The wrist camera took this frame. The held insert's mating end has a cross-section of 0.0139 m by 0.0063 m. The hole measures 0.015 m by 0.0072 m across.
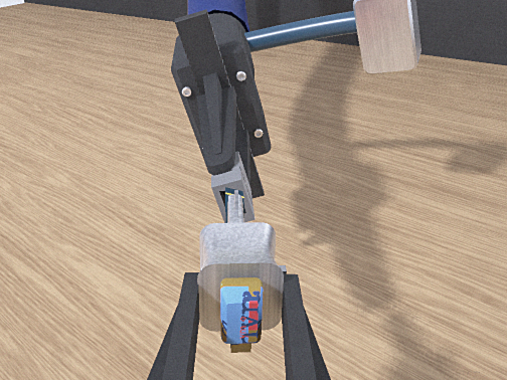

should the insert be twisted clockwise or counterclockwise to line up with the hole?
counterclockwise

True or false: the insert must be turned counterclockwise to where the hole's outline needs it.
True

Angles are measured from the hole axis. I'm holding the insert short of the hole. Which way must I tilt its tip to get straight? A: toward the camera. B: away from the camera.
A

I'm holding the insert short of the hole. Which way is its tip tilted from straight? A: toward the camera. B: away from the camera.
B

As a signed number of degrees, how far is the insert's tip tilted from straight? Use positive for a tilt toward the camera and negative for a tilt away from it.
-5°

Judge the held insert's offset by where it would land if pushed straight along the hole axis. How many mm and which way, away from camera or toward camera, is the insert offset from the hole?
6.6 mm toward the camera.
